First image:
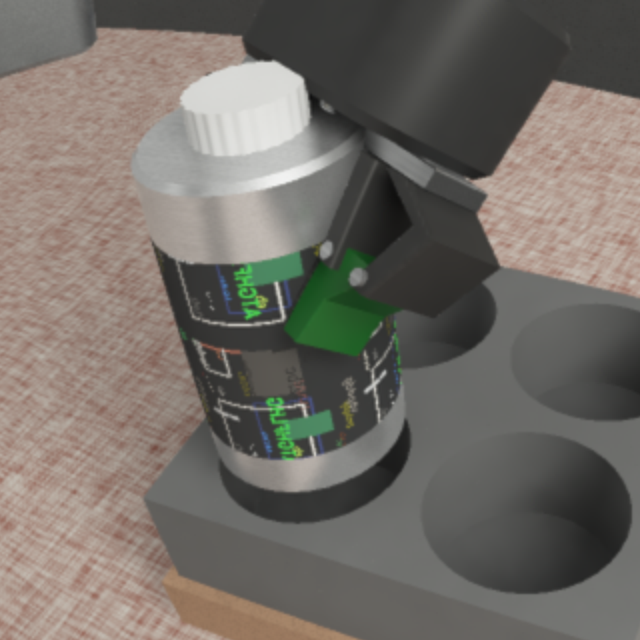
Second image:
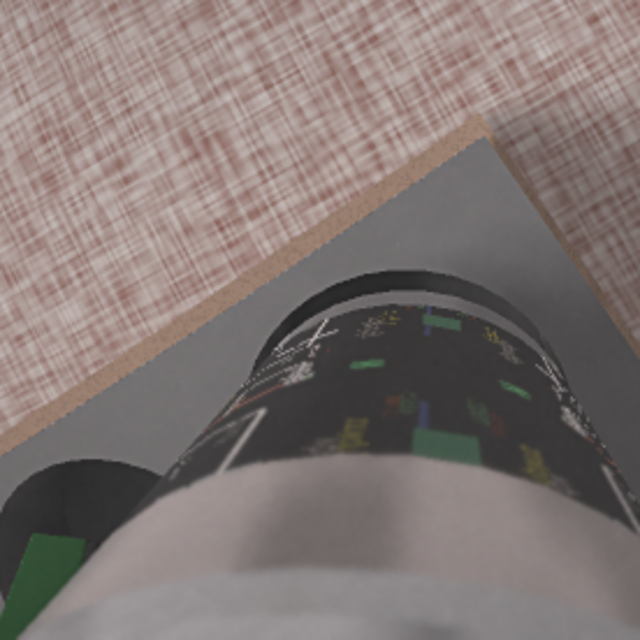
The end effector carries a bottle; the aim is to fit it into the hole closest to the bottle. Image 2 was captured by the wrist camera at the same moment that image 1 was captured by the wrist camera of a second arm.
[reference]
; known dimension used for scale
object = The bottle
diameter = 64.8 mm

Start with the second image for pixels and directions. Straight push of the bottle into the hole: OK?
Yes. It's lined up and straight, so guide it straight in.
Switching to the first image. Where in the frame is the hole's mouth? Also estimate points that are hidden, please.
(313, 447)
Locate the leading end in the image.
(310, 422)
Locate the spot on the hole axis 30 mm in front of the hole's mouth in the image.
(298, 382)
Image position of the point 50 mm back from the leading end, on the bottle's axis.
(284, 304)
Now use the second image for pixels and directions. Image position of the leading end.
(409, 454)
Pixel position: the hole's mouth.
(407, 432)
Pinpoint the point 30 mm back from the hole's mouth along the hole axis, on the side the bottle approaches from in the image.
(401, 488)
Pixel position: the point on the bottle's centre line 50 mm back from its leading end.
(398, 578)
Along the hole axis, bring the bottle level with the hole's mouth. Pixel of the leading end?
(411, 436)
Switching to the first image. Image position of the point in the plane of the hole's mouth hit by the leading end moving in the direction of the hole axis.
(315, 444)
